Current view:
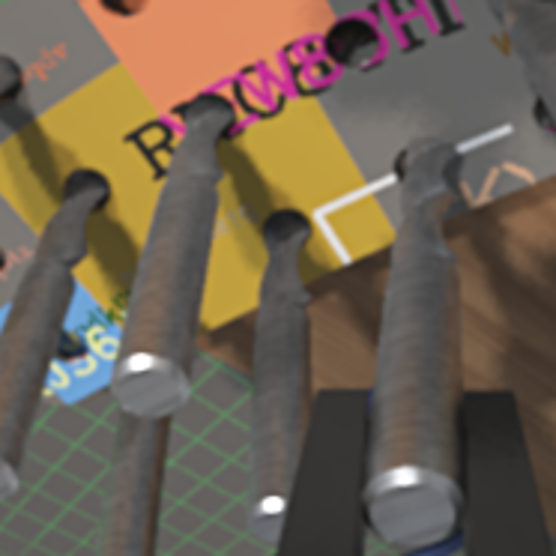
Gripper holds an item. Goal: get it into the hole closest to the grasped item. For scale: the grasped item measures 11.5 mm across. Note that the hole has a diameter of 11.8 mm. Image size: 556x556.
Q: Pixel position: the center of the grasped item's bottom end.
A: (432, 148)

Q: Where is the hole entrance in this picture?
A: (419, 168)

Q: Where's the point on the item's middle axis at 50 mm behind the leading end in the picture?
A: (426, 238)

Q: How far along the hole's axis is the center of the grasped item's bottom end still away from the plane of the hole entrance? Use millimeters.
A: 2 mm

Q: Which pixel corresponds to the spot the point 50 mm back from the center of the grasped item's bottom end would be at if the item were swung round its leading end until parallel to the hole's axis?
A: (461, 271)

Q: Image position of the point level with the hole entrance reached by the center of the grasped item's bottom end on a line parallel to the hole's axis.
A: (431, 144)

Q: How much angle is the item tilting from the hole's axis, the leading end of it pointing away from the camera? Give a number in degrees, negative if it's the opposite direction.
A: +9.4

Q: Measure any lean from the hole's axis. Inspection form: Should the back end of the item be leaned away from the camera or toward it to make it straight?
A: The back end should be leaned 9.4° away from the camera.

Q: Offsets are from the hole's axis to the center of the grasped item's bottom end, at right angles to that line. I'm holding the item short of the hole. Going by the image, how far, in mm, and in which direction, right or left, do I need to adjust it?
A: 4 mm, left

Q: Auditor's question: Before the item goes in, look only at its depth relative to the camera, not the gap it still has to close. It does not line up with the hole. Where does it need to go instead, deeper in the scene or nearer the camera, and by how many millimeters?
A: Deeper in the scene, 6 mm

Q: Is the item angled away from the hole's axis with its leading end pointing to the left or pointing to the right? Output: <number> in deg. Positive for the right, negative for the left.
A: +5.5

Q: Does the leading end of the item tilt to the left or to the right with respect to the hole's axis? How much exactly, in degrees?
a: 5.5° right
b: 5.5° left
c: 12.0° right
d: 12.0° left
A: a
